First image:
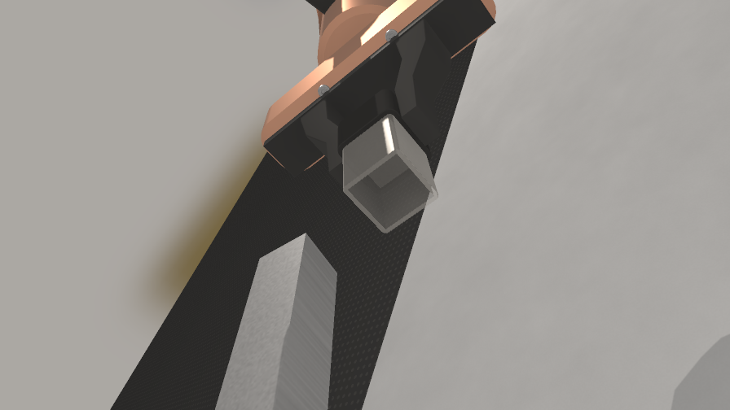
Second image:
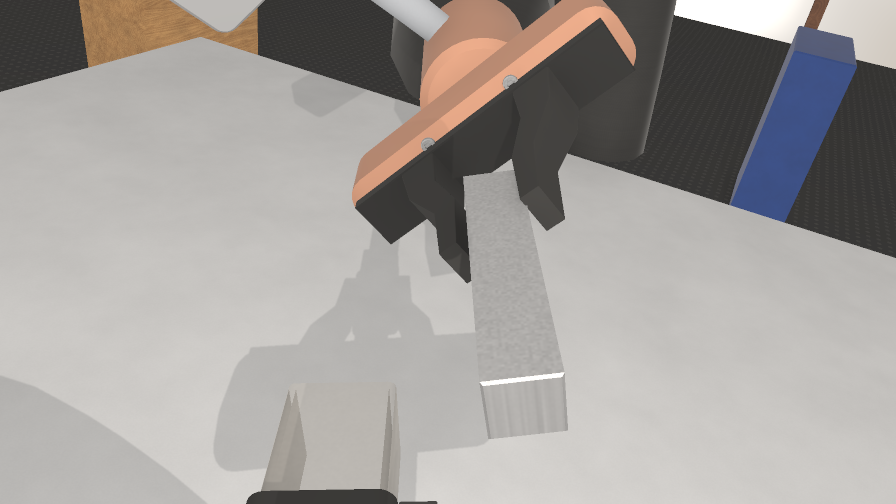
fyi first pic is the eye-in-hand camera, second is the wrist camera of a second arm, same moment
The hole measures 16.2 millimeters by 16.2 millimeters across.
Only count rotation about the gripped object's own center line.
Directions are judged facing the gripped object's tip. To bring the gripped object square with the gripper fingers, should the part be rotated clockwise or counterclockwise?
counterclockwise

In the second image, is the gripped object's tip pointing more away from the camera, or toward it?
toward

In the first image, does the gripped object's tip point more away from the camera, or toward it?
away

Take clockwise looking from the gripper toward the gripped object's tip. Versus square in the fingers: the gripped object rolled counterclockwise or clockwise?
counterclockwise

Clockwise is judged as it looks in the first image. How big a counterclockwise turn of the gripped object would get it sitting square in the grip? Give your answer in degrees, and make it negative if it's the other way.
-31
